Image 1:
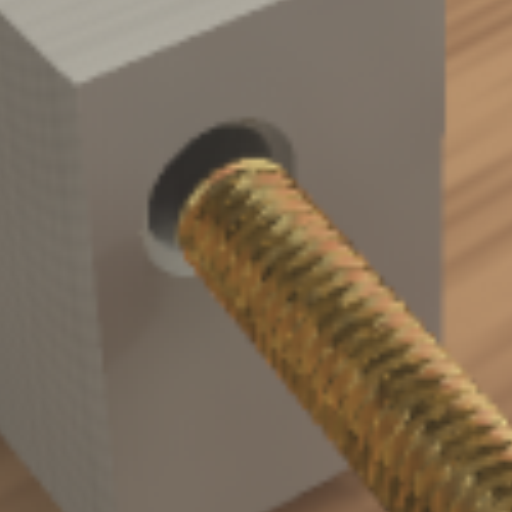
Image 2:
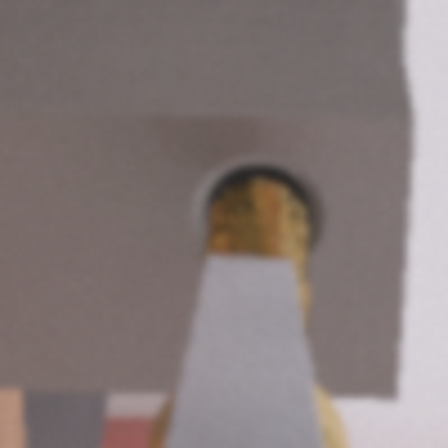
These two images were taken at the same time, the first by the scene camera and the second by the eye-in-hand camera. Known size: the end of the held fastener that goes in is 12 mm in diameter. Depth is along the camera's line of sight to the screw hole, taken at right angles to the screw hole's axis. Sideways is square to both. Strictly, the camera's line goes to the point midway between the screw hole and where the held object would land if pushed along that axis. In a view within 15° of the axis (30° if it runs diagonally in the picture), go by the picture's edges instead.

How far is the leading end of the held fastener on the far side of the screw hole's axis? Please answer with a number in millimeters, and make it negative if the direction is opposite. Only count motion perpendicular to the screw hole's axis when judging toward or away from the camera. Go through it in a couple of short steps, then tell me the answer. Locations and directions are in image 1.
Image 1: tip at [232, 211], screw hole at [219, 198]
Image 2: tip at [257, 225], screw hole at [257, 217]
Let g be the gap along the axis, d the offset away from image 1's camera, and s the offset downward in image 1
s ≈ 0.0 mm
In image 1 it looks 1.6 mm out along the axis: 0.75 g + 0.66 d = 1.6
In image 2 it looks -0.1 mm across the axis (right is positive): -0.85 d - 0.53 s = -0.1
Solving: g = 2.0 mm, d = 0.1 mm
So: +0.1
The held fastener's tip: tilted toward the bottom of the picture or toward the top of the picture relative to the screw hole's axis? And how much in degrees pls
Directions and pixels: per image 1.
Up, 5°
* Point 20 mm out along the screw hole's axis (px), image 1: [352, 324]
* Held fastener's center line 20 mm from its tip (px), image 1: [348, 348]
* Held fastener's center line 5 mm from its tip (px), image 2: [256, 239]
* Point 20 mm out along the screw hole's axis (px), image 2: [256, 293]
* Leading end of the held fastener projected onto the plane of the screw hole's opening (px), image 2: [257, 217]
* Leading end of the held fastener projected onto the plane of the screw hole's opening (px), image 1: [219, 198]
